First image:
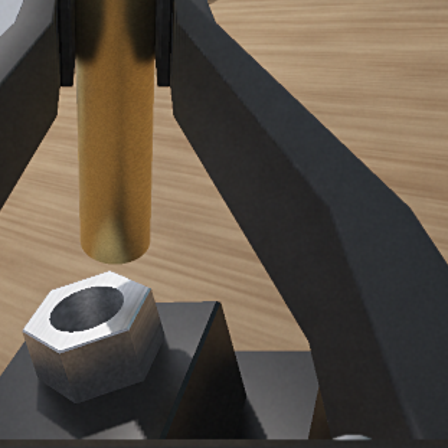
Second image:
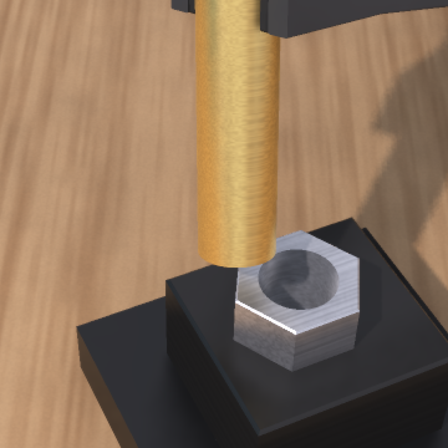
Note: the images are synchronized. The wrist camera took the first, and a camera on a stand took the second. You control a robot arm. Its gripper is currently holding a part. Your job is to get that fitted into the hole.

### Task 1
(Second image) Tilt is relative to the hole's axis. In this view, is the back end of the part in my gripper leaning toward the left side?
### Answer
Yes
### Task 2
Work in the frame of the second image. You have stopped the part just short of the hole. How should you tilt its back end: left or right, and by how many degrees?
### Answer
Right, 3°
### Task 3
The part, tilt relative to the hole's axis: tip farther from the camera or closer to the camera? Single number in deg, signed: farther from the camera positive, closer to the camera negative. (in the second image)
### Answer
-21
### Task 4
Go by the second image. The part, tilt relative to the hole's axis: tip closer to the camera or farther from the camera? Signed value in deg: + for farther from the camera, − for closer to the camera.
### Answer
-21
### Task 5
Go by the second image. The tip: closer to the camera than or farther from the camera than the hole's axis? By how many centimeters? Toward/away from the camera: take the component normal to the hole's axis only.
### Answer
closer, 0.18 cm
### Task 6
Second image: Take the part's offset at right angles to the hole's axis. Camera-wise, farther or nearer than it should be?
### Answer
Nearer
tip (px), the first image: [115, 239]
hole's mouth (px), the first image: [86, 308]
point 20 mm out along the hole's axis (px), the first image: [60, 226]
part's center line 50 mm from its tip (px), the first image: [115, 42]
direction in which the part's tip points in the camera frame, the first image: [0.00, 0.88, 0.47]
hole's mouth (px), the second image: [298, 278]
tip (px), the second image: [236, 250]
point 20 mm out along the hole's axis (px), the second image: [305, 210]
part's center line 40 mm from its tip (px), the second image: [237, 55]
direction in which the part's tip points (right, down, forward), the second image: [0.01, 0.89, 0.45]
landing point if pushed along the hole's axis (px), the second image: [235, 280]
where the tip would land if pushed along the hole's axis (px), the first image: [126, 275]
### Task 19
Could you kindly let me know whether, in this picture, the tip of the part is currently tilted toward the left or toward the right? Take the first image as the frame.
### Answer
The tip is tilted toward the left.
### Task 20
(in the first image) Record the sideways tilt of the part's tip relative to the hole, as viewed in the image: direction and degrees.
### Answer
Left, 12°
